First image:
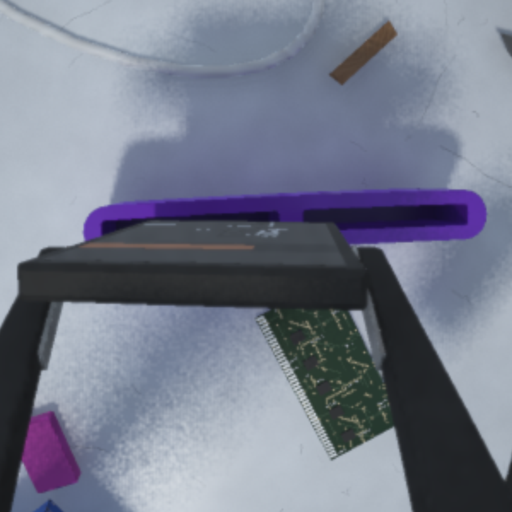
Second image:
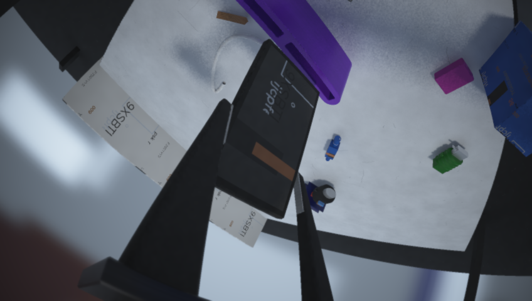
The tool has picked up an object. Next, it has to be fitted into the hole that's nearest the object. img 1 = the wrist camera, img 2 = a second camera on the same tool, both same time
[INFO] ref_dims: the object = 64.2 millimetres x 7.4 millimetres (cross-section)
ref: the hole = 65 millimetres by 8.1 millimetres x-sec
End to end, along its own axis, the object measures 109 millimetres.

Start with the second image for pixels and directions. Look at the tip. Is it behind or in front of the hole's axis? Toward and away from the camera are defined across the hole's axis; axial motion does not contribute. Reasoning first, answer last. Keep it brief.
Tip at (294, 67), hole at (311, 72)
Gap along the axis ≈ 15.4 mm
Pushed straight in, it lands at (300, 57)
Its miss has a component of 8.6 px toward the viewer
Scale that way ≈ 0.89 px/mm
Offset = 8.6 / 0.89 = 9.7 mm
Final answer: In front

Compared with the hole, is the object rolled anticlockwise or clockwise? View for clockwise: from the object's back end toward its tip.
Clockwise

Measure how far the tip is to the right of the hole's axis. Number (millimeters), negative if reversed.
-14.3

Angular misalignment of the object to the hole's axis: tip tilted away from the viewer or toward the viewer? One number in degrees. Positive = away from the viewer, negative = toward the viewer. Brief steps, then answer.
Tip at (294, 67)
50 mm back along its center line: (275, 118)
If it were straight, that would be at (267, 111)
The difference has a component of 2.7 px away from the viewer
At about 0.87 px/mm, that's 2.7 / 0.87 = 3.1 mm
Its back end leans asin(3.1 / 50) = 4° that way, so its tip points toward the viewer
Final answer: -4

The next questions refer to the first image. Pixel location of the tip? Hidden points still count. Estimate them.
(240, 231)

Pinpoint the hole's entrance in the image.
(190, 226)

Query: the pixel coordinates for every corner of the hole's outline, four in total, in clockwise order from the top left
(100, 220), (279, 210), (280, 233), (102, 243)

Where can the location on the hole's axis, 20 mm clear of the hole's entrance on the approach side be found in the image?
(189, 230)

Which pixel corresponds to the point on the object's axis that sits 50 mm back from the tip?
(223, 248)

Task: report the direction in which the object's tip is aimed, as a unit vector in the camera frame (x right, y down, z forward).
[0.13, -0.15, 0.98]

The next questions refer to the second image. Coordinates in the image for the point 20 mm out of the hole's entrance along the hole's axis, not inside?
(303, 87)

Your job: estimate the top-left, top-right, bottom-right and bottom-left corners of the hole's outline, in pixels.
(284, 45), (291, 41), (335, 98), (328, 100)

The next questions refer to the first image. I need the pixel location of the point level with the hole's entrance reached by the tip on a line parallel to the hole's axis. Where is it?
(238, 228)

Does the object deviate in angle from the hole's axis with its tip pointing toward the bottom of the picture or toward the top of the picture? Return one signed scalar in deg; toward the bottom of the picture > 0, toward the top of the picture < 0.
-1
